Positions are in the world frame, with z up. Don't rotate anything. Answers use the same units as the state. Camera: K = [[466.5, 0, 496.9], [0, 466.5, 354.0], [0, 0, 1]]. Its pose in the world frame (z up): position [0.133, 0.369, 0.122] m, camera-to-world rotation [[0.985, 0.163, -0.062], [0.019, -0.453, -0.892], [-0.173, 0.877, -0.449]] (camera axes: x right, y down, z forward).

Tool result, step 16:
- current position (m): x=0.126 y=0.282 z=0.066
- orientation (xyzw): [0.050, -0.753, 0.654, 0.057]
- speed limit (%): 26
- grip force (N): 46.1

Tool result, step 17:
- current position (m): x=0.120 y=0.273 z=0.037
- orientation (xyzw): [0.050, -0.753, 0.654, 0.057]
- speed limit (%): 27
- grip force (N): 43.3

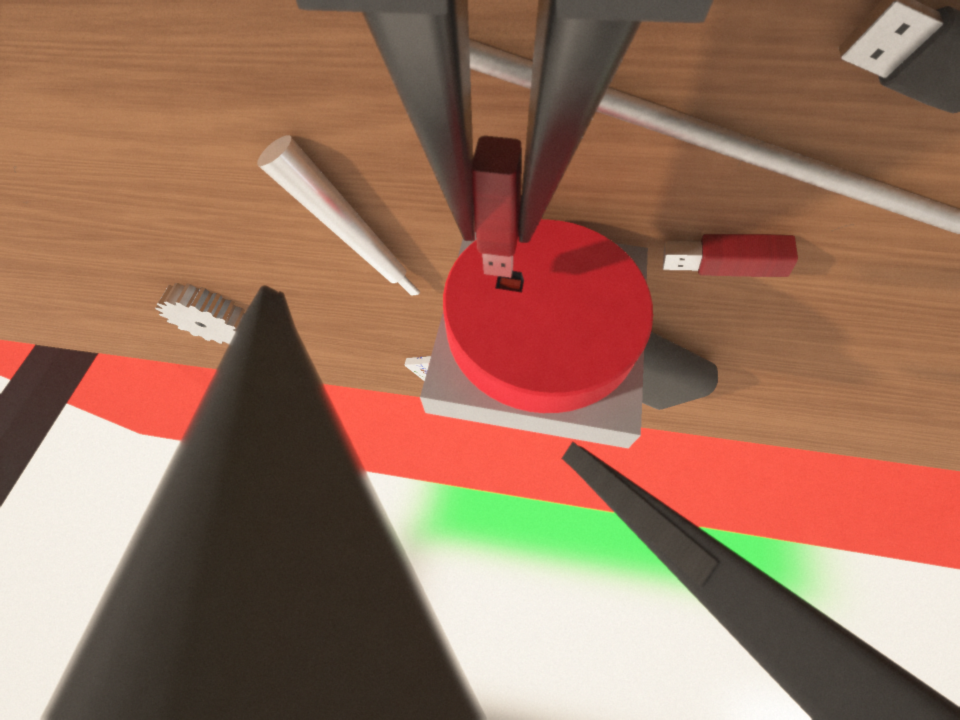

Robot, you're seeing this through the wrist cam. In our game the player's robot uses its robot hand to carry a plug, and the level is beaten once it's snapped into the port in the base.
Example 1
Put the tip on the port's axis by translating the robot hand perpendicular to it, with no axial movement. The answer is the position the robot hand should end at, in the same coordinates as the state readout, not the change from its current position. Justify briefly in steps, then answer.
Now at x=0.120 y=0.273 z=0.037
Move by x=0.003 y=0.000 z=-0.002
x: 0.120 + 0.003 = 0.123
y: 0.273 + 0.000 = 0.273
z: 0.037 - 0.002 = 0.035
=> x=0.123 y=0.273 z=0.035
